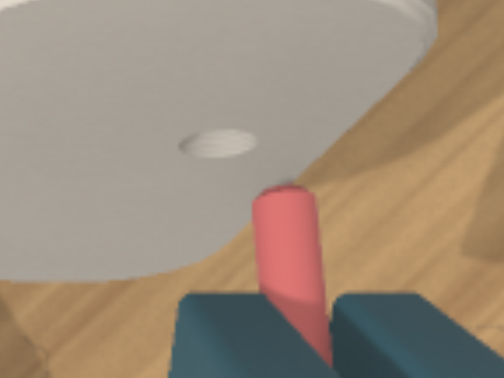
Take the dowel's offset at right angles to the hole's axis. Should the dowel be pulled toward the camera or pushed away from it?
pulled
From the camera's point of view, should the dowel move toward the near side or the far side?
Toward the near side.
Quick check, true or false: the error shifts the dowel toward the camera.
False
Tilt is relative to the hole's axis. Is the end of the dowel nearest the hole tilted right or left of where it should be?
left
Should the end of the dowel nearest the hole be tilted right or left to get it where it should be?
right
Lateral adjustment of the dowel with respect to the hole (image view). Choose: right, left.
Left
